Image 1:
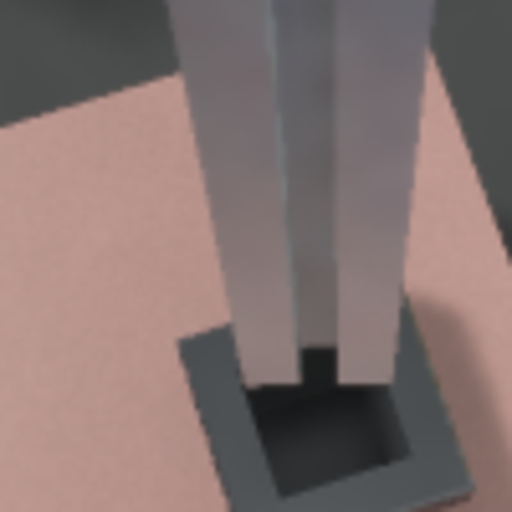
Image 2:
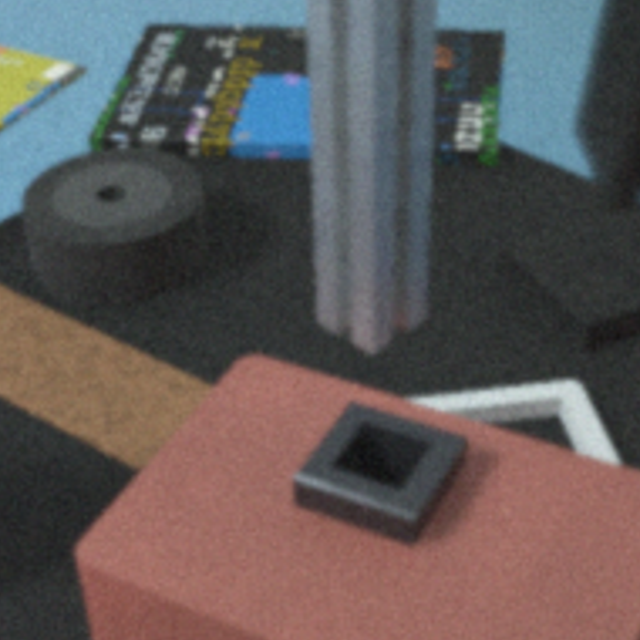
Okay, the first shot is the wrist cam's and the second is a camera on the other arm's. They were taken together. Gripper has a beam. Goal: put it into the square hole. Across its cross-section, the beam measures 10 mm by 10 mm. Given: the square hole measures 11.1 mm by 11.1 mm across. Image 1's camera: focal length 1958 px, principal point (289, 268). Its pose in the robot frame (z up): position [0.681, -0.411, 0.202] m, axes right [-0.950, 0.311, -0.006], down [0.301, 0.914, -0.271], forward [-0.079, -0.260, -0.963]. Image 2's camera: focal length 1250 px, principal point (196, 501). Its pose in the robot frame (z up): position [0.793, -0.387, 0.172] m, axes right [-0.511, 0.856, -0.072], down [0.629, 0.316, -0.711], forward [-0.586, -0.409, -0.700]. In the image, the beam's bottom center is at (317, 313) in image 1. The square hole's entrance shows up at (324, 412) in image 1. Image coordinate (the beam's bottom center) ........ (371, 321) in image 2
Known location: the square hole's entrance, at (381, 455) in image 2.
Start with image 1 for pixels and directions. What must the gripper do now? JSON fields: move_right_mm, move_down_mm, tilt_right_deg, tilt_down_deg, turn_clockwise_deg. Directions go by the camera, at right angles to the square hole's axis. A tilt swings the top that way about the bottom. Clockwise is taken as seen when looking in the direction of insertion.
{"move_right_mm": 0.7, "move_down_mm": 2.2, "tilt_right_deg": 1, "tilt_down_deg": 1, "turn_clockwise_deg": -18}
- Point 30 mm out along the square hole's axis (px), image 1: (329, 319)
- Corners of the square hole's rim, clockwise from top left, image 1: (236, 369), (367, 327), (412, 456), (279, 500)
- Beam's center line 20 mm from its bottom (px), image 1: (314, 223)
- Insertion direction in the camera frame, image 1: [0.01, 0.27, 0.96]
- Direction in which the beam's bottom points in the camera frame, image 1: [0.02, 0.29, 0.96]
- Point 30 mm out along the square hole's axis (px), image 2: (389, 281)
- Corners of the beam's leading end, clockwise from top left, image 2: (317, 323), (369, 289), (425, 319), (373, 354)
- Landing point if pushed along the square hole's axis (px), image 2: (367, 450)
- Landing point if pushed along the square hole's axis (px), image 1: (315, 385)

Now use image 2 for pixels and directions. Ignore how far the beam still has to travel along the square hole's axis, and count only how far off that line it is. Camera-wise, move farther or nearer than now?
Nearer

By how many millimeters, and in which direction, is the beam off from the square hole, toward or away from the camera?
1.0 mm away from the camera
